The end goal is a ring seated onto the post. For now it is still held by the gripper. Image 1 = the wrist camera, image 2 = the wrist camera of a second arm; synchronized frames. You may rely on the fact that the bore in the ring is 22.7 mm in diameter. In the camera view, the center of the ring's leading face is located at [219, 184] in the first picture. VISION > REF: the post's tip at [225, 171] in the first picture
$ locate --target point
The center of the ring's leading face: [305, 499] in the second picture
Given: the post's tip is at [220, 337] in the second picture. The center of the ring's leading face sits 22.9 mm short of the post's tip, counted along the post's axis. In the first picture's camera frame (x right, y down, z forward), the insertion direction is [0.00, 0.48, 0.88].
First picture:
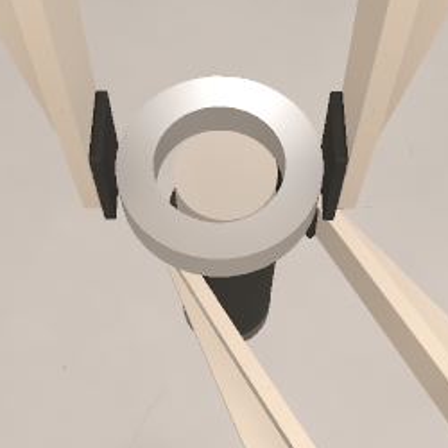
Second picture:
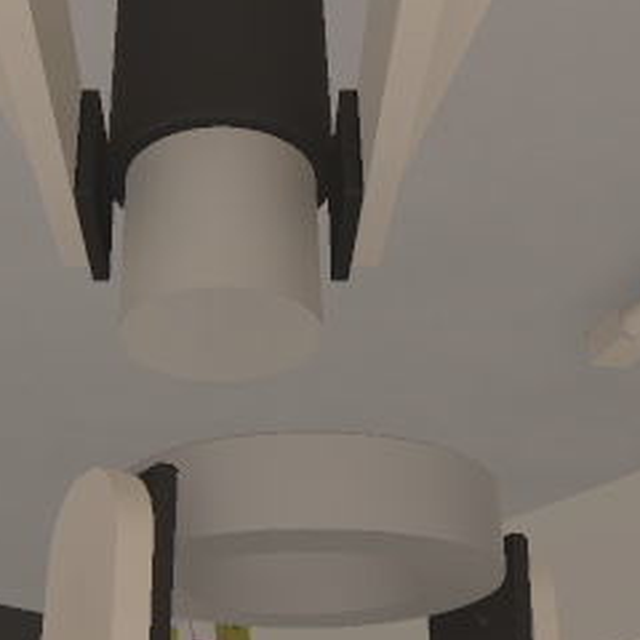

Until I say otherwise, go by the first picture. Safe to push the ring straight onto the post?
Not yet. Swing the ring's back end 2.6° closer to the camera, pivoting on its leading end. Shift the ring 1 mm right and 14 mm farther from the camera. Then slide it straight on.
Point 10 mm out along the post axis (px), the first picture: [225, 150]
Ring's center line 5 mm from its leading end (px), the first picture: [219, 171]
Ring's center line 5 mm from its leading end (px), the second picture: [305, 551]
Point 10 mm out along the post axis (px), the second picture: [221, 422]
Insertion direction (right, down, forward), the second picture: [-0.01, -0.83, 0.56]
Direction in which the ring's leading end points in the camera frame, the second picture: [0.02, -0.85, 0.53]
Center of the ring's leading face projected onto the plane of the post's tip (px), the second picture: [297, 284]
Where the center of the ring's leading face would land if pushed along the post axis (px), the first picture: [220, 231]
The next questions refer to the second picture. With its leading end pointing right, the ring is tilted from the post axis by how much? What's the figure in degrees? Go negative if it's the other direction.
1.4
